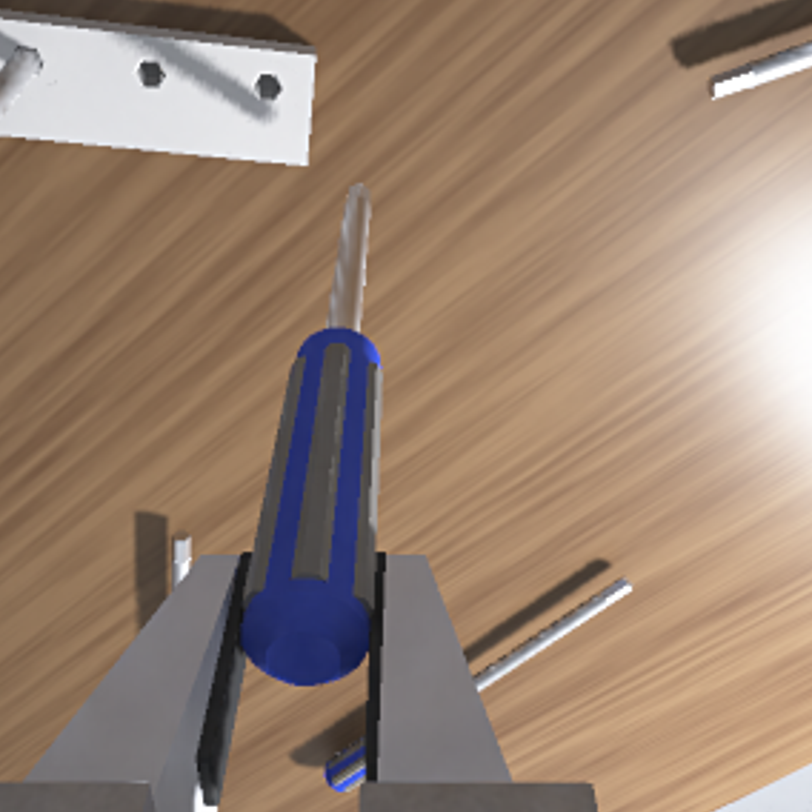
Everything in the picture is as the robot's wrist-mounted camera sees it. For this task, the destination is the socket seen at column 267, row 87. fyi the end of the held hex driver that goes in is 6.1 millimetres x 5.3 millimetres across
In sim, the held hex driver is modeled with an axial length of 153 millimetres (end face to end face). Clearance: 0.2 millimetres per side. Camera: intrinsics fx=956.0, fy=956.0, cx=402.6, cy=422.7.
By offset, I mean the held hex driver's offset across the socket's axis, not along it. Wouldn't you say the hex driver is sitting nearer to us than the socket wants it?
No
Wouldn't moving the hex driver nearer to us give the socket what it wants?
Yes
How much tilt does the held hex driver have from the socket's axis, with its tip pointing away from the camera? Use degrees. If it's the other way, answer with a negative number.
+4
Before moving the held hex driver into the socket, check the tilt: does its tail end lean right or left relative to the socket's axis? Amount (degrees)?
5 degrees left
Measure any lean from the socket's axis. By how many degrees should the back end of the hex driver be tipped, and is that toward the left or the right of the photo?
5°, toward the right.
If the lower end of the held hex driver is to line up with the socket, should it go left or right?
Left
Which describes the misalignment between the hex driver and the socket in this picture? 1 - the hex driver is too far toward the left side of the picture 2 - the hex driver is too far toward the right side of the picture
2
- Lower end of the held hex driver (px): (359, 194)
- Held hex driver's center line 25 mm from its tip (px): (354, 231)
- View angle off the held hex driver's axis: 19 degrees
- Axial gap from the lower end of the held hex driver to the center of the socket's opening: 17.5 mm
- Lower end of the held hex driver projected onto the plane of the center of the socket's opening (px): (355, 168)
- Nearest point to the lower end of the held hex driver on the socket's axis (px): (265, 109)
